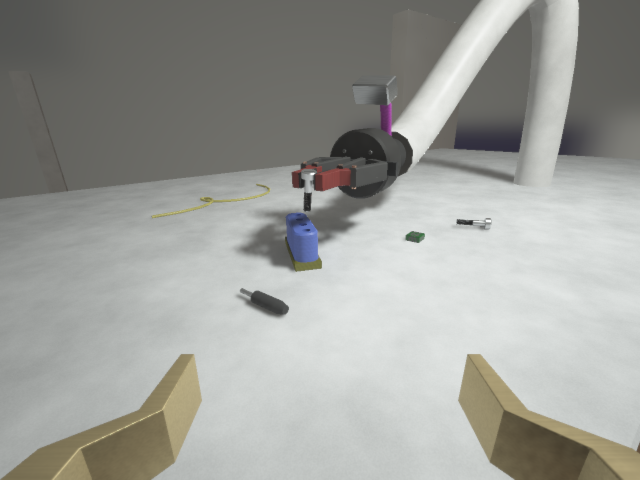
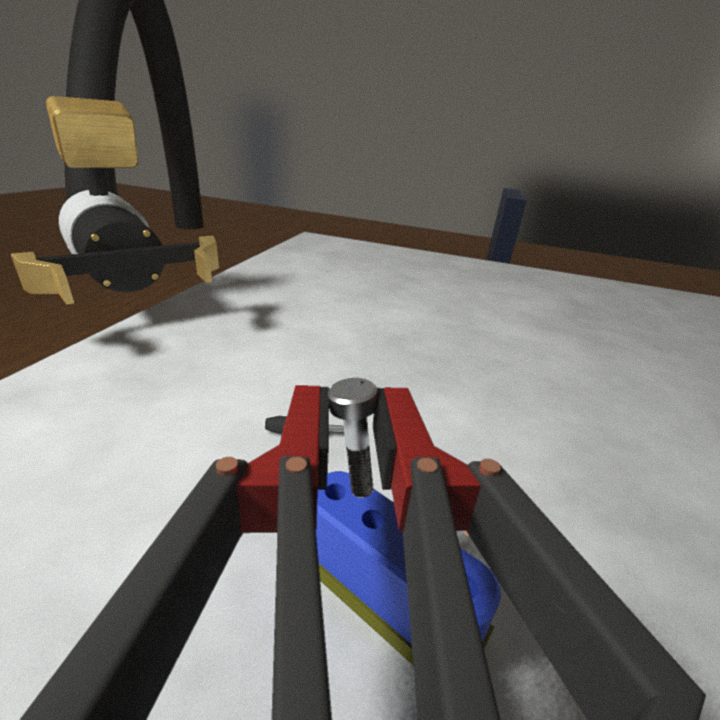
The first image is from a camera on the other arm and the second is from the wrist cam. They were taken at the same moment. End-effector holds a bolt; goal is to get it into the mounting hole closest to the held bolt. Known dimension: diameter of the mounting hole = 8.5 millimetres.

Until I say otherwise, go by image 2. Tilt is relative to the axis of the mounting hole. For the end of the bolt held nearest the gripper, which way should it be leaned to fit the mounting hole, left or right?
right

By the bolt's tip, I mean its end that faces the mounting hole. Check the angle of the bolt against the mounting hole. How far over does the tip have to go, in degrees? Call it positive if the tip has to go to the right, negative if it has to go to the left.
-10°

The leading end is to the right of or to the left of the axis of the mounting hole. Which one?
left

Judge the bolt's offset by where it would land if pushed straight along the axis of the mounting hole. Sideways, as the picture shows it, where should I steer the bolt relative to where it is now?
Further right

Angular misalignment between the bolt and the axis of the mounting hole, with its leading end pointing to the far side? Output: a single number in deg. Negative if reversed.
-2

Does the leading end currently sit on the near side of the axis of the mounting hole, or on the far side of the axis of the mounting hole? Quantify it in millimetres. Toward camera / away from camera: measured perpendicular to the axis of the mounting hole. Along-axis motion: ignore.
1.7 mm to the near side

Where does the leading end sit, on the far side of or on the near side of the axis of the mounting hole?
near side
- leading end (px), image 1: (306, 210)
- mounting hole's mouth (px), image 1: (302, 224)
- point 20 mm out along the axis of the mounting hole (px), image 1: (302, 205)
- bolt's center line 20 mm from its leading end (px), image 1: (308, 191)
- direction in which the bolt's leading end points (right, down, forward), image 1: [-0.07, 0.86, 0.50]
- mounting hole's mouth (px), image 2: (372, 519)
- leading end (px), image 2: (362, 490)
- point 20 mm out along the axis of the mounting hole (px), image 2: (379, 479)
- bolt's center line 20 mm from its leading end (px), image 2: (357, 443)
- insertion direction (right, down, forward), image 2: [-0.09, 0.87, 0.49]
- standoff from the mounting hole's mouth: 15.6 mm
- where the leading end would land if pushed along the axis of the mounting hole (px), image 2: (358, 520)
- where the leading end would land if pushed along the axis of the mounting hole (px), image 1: (307, 225)

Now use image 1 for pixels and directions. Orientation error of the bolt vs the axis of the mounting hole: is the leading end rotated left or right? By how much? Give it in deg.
5 degrees left

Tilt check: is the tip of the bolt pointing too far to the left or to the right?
left
